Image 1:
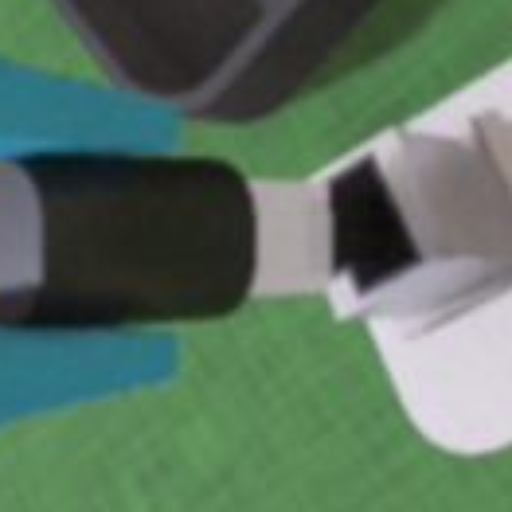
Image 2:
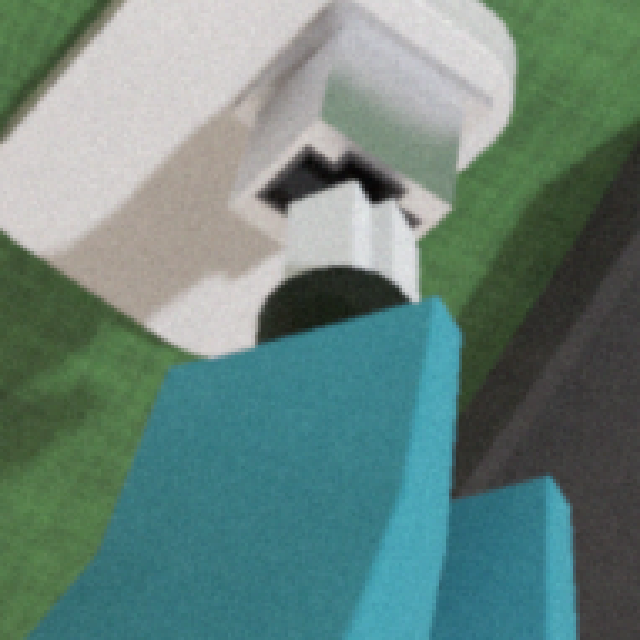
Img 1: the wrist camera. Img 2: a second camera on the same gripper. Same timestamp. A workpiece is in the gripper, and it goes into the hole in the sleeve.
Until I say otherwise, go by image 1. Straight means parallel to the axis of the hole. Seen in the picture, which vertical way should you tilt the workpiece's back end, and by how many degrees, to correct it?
Up, 3°
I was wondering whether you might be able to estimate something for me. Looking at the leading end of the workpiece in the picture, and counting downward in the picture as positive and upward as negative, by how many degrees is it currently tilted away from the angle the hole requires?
-3°
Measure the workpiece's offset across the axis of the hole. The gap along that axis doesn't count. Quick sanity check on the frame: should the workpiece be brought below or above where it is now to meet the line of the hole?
Above
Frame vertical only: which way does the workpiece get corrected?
Toward the top
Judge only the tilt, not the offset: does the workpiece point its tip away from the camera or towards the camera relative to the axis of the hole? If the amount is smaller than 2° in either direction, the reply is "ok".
Towards
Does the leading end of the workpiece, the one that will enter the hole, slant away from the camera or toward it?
toward
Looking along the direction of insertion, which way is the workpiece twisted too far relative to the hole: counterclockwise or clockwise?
clockwise
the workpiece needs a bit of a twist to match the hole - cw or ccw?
ccw
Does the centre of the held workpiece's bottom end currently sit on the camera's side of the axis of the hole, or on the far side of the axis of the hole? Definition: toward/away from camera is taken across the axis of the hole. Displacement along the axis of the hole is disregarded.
Far side
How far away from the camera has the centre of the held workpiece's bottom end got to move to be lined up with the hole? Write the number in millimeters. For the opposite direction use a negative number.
-3.0
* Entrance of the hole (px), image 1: [365, 224]
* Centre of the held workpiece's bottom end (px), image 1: [306, 236]
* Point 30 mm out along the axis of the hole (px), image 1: [208, 215]
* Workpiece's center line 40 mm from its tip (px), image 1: [18, 242]
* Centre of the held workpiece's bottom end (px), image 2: [350, 237]
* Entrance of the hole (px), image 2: [338, 208]
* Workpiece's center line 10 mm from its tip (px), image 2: [348, 302]
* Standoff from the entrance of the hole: 7.2 mm
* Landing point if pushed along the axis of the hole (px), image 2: [360, 190]
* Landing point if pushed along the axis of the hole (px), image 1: [340, 238]
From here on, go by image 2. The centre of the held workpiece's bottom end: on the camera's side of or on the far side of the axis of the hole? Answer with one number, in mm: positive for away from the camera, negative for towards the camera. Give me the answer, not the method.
-3.0
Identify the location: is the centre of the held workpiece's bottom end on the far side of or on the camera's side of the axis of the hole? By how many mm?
Camera's side, 3.0 mm
